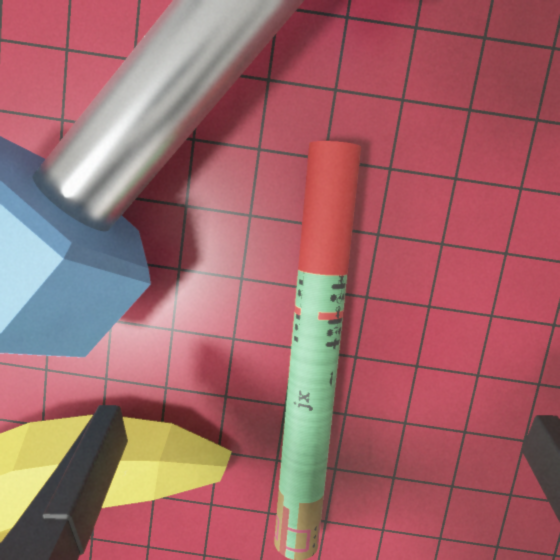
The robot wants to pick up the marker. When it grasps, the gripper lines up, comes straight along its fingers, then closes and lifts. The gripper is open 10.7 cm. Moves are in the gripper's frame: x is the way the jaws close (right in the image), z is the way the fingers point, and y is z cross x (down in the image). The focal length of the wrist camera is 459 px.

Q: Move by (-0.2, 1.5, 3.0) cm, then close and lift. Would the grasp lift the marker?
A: Yes.

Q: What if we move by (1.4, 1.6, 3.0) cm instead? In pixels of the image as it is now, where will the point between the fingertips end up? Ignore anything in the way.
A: (357, 395)
